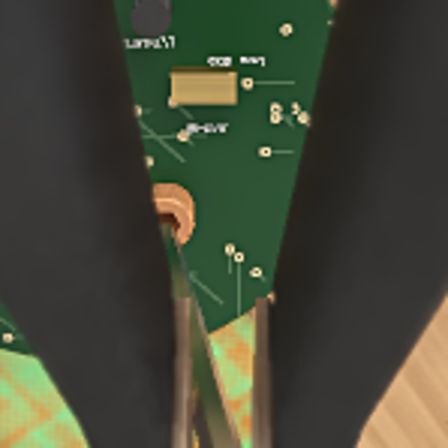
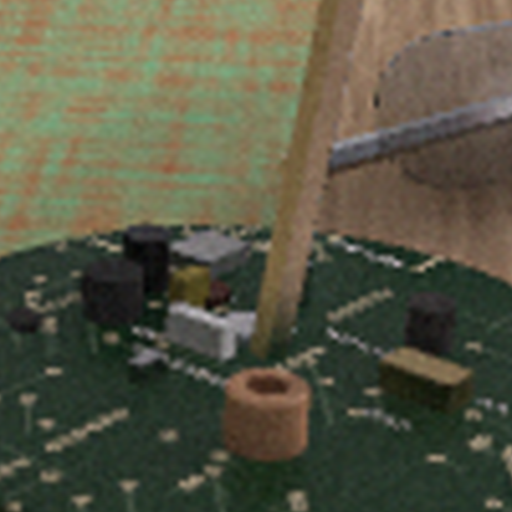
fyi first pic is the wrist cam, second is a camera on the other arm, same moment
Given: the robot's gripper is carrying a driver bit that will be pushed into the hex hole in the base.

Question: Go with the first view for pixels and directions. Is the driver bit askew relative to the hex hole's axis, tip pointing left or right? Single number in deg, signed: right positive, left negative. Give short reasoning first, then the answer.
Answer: Tip at [162, 235]
50 mm back along its center line: [213, 420]
If it were straight, that would be at [141, 425]
The difference has a component of 71.4 px right
At about 8.93 px/mm, that's 71.4 / 8.93 = 8.0 mm
Its back end leans asin(8.0 / 50) = 9° that way, so its tip points left
So: -9
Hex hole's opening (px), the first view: [164, 225]
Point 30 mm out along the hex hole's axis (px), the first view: [153, 321]
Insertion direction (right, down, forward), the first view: [-0.04, -0.62, 0.78]
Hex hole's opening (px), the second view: [267, 385]
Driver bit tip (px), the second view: [268, 352]
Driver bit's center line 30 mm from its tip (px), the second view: [323, 90]
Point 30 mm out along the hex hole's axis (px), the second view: [282, 112]
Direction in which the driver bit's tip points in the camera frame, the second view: [-0.16, 0.84, 0.51]
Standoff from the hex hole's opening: 3.8 mm
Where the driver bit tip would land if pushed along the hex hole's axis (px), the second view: [267, 384]
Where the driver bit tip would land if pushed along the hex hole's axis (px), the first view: [163, 225]
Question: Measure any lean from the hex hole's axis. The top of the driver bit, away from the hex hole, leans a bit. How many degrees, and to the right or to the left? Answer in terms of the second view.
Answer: 7° to the right
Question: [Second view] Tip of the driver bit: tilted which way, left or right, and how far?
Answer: 7° to the left
